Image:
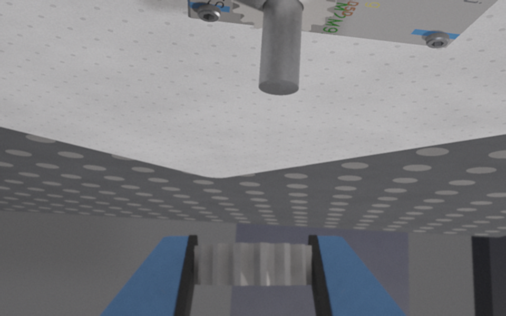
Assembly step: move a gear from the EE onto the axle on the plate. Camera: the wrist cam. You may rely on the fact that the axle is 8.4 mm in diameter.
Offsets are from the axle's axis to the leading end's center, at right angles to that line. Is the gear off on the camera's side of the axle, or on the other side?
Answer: the other side

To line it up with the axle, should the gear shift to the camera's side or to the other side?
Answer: the camera's side

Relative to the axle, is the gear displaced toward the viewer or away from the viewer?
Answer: Away from the viewer

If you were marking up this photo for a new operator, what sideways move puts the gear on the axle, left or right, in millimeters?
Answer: Right, 3.2 mm

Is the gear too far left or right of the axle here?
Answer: left

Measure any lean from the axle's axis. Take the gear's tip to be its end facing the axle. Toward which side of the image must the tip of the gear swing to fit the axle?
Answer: Right

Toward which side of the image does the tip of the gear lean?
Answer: Left
